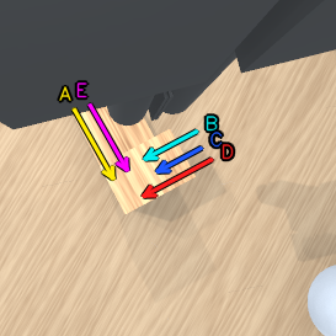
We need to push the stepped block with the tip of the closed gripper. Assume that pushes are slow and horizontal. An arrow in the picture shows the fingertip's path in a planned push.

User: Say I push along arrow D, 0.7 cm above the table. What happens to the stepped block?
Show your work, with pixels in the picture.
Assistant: The push goes from [211, 159] to [144, 195].
In the picture, it goes mostly left.
The center of mass is at [135, 161].
The push's line passes below the center of mass.
Pushing left, below the center of mass, turns it clockwise.
Answer: It slides, and turns clockwise by about 50° (seen from above).
